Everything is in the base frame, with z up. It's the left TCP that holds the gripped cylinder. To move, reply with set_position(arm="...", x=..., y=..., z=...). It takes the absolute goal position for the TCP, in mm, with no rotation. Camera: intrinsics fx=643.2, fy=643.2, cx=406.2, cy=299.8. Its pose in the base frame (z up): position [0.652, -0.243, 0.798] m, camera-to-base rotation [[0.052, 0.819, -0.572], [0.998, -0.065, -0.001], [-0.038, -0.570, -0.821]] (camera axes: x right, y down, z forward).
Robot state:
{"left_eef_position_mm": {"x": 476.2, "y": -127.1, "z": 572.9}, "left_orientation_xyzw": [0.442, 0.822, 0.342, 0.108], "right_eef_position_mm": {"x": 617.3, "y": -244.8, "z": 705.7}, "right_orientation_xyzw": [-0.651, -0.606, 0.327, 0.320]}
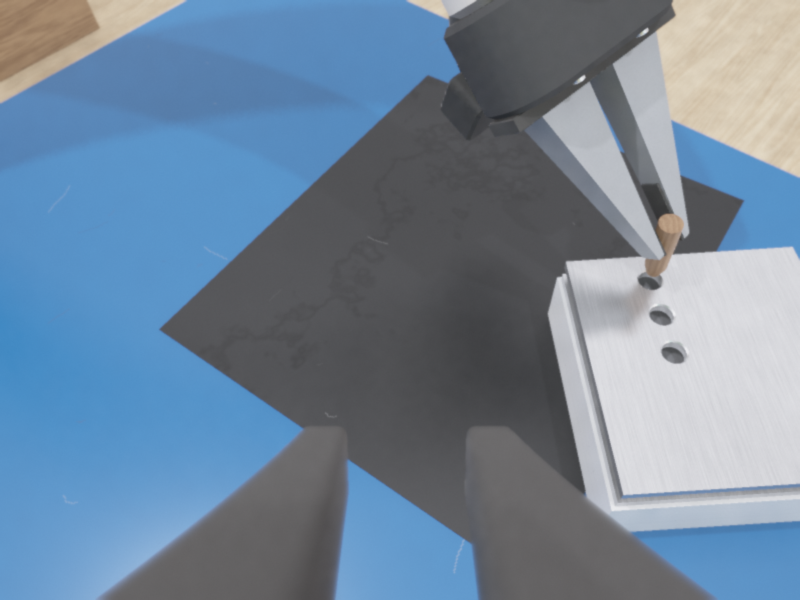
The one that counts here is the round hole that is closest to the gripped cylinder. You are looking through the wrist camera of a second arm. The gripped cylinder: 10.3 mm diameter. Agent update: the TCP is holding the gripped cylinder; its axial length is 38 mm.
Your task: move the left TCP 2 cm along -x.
set_position(arm="left", x=456.2, y=-127.1, z=572.9)

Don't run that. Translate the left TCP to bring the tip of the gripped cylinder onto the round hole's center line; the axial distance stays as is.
set_position(arm="left", x=479.1, y=-128.4, z=572.9)
